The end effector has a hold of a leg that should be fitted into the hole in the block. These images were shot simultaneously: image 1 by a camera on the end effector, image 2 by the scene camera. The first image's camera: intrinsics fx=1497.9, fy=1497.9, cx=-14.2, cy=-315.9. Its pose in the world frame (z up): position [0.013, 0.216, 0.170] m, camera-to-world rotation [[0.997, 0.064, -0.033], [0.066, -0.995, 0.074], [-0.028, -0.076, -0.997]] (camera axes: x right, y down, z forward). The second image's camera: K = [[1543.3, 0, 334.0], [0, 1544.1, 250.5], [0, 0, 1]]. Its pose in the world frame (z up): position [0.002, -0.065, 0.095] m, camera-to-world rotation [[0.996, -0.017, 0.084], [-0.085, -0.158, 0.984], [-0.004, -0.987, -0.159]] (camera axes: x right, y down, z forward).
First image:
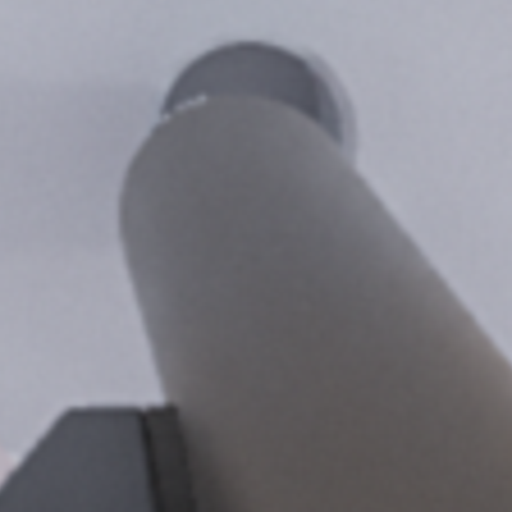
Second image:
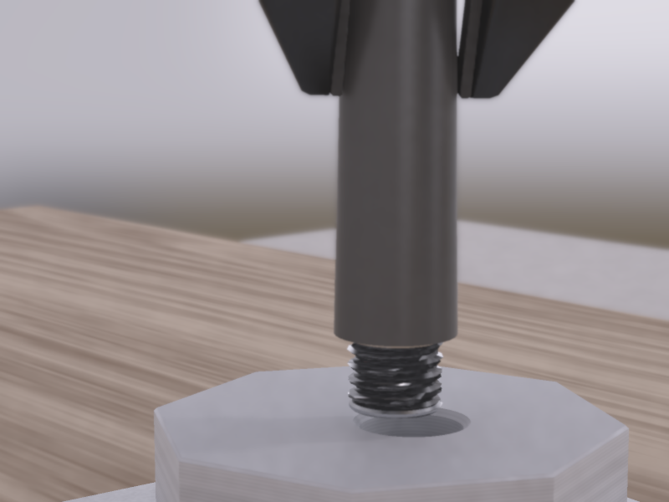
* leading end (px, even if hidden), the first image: (219, 179)
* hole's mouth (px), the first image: (252, 137)
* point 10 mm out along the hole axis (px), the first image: (269, 163)
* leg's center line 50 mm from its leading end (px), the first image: (333, 400)
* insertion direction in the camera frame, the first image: [0.03, 0.08, 1.00]
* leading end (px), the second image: (394, 407)
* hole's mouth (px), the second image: (411, 420)
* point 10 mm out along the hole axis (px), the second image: (411, 363)
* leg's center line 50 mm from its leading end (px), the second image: (397, 106)
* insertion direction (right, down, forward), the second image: [0.00, 0.99, 0.16]
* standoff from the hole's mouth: 3.3 mm
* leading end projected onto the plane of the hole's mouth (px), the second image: (394, 426)
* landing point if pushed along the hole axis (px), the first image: (215, 170)
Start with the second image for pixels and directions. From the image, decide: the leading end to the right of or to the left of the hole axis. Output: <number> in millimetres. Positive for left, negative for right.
+2.8
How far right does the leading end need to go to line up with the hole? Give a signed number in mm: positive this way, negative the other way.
+2.8
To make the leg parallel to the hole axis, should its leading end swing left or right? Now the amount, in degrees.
0°
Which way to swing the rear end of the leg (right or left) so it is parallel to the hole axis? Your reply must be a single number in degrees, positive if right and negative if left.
0
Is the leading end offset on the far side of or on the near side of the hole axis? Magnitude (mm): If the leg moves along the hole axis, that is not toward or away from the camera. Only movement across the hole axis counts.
near side, 3.7 mm
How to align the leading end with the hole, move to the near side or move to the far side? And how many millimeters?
far side, 3.7 mm
